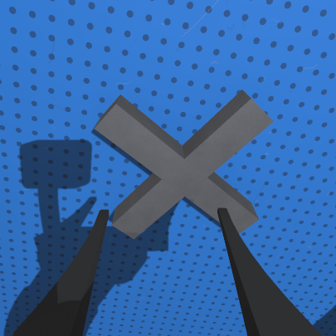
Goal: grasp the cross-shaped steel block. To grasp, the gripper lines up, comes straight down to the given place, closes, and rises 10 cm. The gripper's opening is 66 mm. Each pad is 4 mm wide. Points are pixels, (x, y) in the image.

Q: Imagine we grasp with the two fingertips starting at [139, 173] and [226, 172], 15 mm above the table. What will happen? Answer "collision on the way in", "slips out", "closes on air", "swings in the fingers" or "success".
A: success
